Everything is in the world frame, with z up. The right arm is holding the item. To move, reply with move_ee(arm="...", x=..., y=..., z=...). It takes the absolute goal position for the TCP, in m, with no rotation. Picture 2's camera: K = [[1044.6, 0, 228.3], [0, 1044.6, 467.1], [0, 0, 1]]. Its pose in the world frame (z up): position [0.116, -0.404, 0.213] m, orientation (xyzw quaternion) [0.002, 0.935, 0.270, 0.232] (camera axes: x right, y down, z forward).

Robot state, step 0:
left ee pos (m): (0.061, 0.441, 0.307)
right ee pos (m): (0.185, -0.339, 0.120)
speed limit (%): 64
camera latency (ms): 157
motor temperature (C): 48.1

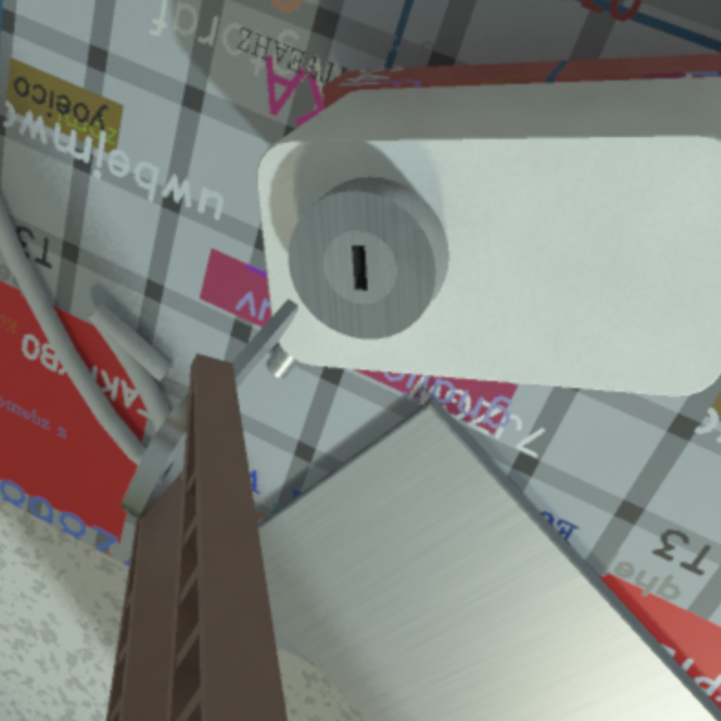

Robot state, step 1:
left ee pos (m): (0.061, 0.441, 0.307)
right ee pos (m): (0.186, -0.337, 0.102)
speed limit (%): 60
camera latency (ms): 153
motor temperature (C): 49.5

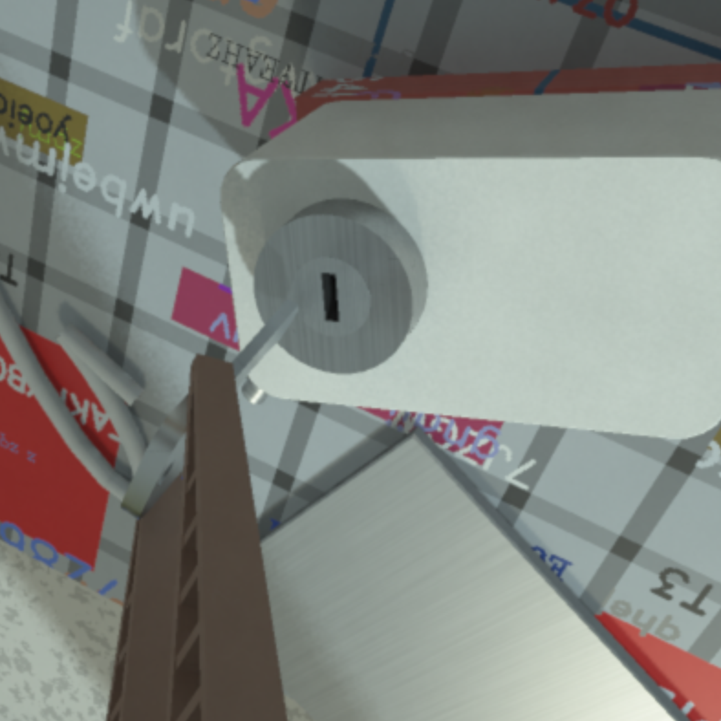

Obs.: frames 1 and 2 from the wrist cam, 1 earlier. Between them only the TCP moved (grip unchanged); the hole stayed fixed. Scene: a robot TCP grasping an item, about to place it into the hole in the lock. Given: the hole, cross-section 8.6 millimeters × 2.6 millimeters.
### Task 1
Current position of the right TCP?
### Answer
(0.186, -0.337, 0.102)
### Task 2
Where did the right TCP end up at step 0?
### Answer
(0.185, -0.339, 0.120)
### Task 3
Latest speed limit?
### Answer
60%
